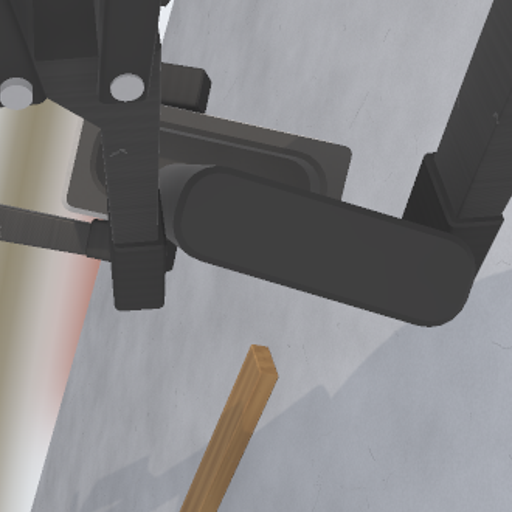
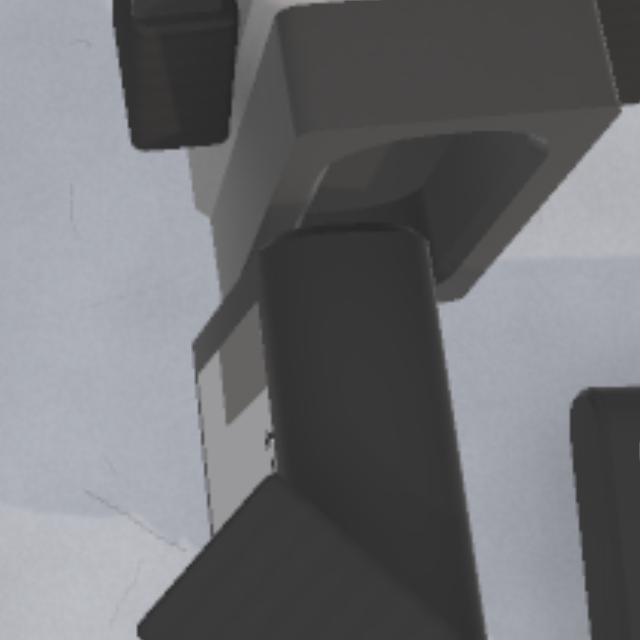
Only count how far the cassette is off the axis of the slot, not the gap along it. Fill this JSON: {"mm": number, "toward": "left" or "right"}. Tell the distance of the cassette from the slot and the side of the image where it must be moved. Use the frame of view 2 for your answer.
{"mm": 9.9, "toward": "right"}
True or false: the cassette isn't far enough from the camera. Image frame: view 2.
False
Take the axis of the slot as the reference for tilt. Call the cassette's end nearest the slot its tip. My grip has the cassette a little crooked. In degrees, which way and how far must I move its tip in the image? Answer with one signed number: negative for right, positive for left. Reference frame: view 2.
2°
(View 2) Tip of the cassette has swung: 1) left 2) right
2
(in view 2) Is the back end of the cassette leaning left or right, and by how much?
Left, 2°
